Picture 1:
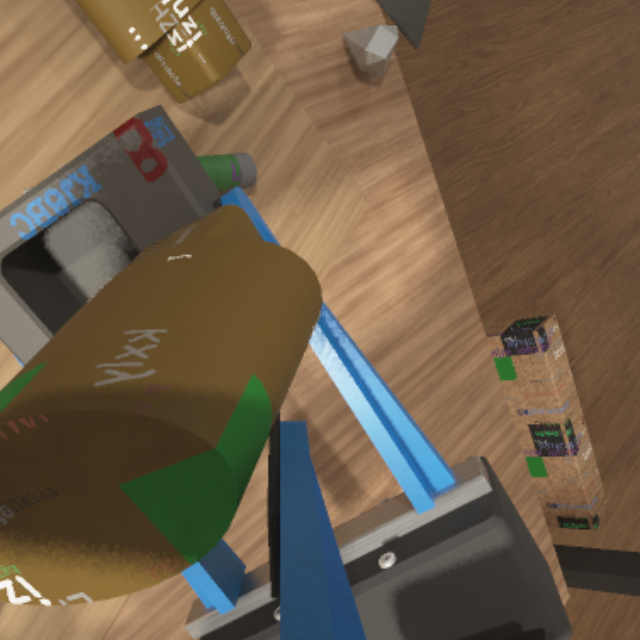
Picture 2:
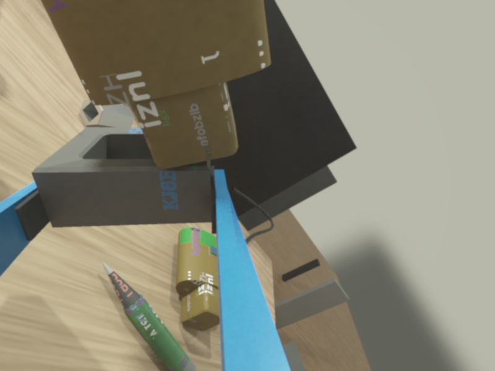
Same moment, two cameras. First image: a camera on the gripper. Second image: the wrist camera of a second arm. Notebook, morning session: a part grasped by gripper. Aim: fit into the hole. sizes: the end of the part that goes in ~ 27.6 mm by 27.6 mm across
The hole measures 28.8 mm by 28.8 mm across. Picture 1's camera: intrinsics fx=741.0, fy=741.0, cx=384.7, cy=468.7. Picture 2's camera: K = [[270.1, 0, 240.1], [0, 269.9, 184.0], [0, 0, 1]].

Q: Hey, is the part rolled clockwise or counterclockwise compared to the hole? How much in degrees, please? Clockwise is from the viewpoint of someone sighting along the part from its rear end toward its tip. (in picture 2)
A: Clockwise, 3°
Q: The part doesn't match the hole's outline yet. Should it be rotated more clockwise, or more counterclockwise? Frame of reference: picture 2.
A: It should be rotated more counterclockwise.
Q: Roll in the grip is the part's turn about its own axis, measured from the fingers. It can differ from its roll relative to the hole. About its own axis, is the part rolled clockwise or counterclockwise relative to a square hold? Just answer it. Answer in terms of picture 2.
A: Counterclockwise
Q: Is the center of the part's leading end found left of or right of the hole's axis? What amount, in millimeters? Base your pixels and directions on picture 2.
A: Right, 25.3 mm
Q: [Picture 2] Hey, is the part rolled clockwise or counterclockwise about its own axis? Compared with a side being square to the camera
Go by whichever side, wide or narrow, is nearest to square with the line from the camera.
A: Clockwise
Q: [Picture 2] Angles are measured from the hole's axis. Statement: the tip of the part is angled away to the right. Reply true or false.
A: true
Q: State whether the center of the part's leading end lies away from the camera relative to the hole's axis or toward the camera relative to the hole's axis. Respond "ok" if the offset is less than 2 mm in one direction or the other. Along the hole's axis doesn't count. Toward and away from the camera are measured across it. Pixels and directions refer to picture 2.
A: Toward
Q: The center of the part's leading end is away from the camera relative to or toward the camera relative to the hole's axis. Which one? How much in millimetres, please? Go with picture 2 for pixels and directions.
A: Toward, 18.3 mm
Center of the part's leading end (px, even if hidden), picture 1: (224, 281)
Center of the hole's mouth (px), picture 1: (87, 288)
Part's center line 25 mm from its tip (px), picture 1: (185, 338)
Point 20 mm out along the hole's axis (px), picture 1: (57, 318)
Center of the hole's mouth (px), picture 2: (130, 143)
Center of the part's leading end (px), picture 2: (199, 145)
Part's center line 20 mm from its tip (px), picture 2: (183, 89)
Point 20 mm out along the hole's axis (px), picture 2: (121, 91)
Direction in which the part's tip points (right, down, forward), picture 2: [0.19, 0.82, 0.54]
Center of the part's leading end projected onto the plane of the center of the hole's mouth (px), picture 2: (200, 156)
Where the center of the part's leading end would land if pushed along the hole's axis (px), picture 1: (227, 275)
